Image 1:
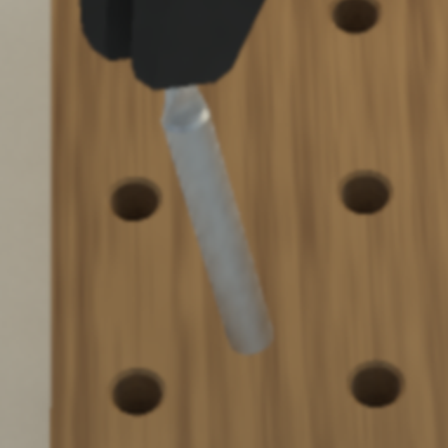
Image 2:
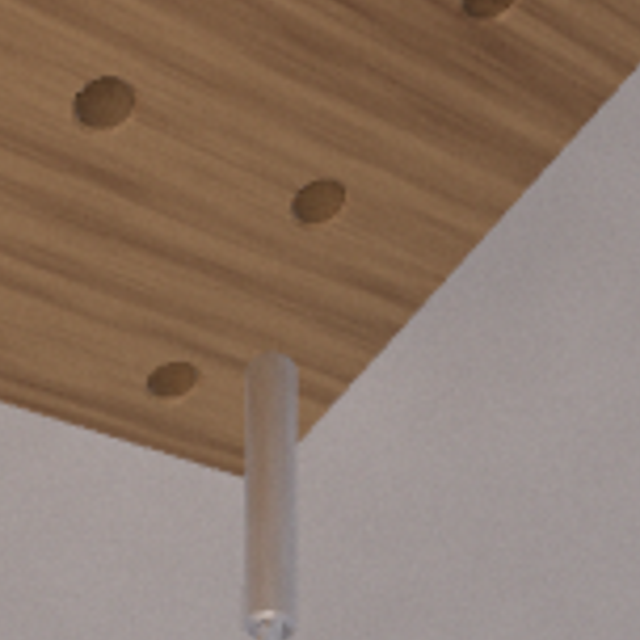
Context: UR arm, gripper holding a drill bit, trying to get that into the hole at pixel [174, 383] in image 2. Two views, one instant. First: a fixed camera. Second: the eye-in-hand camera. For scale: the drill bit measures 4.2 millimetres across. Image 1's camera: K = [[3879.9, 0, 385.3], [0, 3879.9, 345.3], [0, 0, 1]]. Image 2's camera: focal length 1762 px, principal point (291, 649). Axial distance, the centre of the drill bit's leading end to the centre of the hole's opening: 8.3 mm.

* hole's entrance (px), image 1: (136, 392)
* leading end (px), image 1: (252, 341)
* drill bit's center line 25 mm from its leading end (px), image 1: (192, 139)
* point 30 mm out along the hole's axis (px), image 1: (123, 202)
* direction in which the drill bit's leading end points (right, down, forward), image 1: [0.19, 0.71, 0.68]
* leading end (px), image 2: (271, 365)
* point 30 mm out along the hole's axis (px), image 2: (264, 635)
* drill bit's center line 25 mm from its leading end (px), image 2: (269, 599)
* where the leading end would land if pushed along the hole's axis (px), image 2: (245, 301)
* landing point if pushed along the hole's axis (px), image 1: (253, 391)

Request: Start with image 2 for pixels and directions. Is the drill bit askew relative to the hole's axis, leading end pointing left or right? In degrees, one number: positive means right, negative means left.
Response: 16

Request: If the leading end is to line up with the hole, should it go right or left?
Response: left

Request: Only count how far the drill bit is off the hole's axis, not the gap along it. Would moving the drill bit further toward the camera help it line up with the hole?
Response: No
